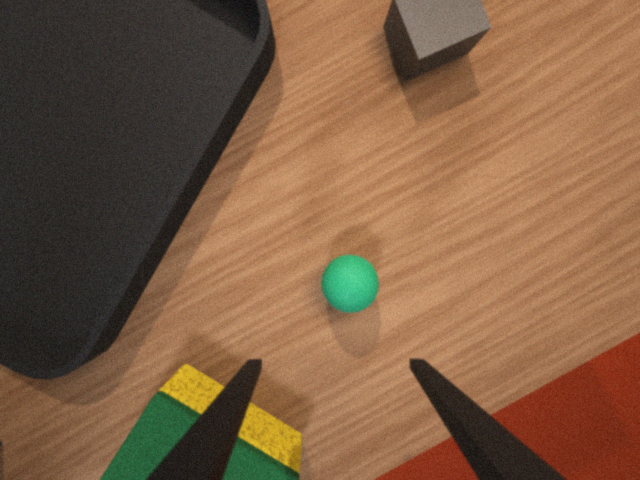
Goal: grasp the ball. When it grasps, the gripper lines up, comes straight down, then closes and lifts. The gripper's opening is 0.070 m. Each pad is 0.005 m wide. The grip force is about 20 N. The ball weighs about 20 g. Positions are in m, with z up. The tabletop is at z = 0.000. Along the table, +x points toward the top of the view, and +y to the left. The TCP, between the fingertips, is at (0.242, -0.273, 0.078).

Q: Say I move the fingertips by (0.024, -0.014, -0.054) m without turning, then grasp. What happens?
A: It's held firmly, and lifts cleanly.

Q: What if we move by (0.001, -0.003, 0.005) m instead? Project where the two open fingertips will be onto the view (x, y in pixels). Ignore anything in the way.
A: (266, 367) and (420, 367)

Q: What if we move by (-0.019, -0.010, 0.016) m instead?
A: (278, 430) and (447, 429)

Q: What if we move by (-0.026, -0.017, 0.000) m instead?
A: (297, 416) and (443, 415)

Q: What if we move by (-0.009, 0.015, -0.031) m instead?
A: (247, 350) and (364, 350)

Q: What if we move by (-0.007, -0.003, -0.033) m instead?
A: (279, 345) and (394, 345)
